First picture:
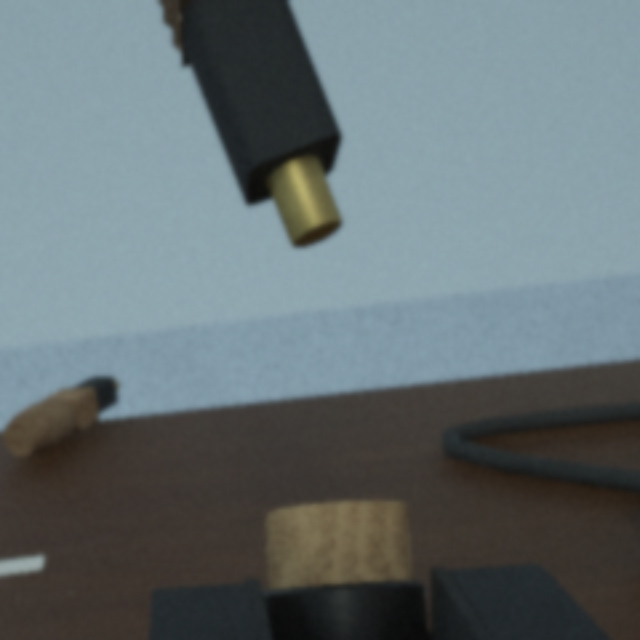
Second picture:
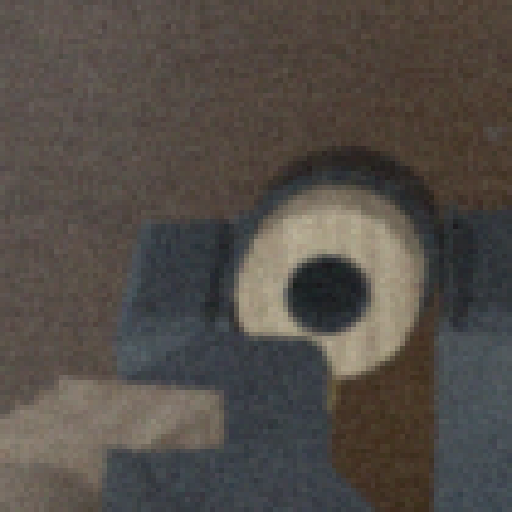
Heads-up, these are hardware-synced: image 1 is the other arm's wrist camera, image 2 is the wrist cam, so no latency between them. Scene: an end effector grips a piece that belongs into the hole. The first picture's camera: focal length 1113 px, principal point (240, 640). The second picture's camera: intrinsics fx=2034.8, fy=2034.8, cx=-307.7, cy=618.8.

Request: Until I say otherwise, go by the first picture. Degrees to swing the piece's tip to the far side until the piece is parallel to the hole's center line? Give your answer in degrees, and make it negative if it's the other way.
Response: -2
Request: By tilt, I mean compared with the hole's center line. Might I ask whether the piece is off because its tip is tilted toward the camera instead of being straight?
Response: No
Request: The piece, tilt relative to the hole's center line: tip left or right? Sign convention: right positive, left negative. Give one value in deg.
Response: 18
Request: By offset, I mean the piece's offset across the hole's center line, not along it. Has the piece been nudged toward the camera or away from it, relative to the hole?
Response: Away from it
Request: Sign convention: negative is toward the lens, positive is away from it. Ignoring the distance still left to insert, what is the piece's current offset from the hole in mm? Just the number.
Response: 2
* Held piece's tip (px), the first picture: (317, 235)
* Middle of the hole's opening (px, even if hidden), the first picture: (335, 509)
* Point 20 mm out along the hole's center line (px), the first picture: (325, 348)
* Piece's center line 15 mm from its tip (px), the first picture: (273, 123)
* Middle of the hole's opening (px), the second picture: (327, 295)
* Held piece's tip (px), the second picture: (298, 381)
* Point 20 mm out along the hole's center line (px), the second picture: (310, 351)
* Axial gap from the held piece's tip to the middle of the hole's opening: 3.5 cm
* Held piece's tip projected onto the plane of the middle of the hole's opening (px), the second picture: (329, 279)
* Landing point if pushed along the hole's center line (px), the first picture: (336, 510)
